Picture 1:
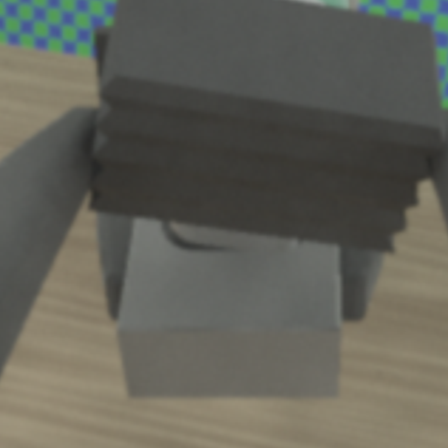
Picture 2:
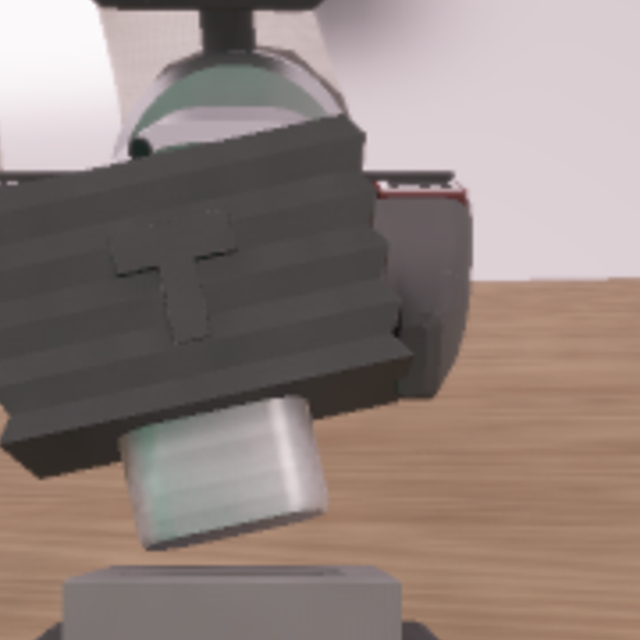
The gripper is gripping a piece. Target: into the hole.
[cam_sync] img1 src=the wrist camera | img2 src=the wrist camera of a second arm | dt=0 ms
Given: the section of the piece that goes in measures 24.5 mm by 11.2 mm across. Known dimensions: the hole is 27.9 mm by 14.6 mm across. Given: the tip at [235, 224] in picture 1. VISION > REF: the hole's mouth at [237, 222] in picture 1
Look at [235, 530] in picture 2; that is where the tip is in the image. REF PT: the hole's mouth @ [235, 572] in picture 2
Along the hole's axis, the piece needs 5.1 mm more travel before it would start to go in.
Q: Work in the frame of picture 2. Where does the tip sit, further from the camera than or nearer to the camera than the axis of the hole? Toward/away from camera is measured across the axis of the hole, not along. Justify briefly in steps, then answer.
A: Picture 2: tip at [235, 530], hole at [235, 572]
Picture 1: tip at [235, 224], hole at [237, 222]
Let g be the gap along the axis, d the offset away from picture 2's camera, and s the offset to the right in picture 2
s ≈ 0.1 mm
In picture 2 it looks 5.3 mm out along the axis: 1.0 g + 0.04 d = 5.3
In picture 1 it looks -0.2 mm out along the axis: 0.71 g - 0.7 d + 0.04 s = -0.2
Solving: g = 5.1 mm, d = 5.4 mm
So: Further
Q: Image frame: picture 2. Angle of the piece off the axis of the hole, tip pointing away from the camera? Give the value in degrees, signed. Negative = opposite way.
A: -9
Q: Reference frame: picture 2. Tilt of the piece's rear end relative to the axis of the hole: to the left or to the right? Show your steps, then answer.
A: Tip at [235, 530]
30 mm back along its center line: [186, 299]
If it were straight, that would be at [234, 285]
The difference has a component of 48.9 px to the left
At about 8.02 px/mm, that's 48.9 / 8.02 = 6.1 mm
Its rear end leans asin(6.1 / 30) = 12° that way, so its tip points to the right
So: Left
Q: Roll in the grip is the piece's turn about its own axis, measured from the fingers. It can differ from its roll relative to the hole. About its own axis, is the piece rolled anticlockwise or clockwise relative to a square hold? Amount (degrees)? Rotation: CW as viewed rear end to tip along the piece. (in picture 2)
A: 1° clockwise
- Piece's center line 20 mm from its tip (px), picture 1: [255, 152]
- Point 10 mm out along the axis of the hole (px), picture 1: [235, 183]
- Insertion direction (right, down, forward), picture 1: [-0.02, 0.74, 0.67]
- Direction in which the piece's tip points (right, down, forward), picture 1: [-0.23, 0.62, 0.75]
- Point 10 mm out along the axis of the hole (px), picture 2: [234, 490]
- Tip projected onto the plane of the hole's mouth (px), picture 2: [236, 570]
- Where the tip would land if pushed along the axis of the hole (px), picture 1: [236, 244]
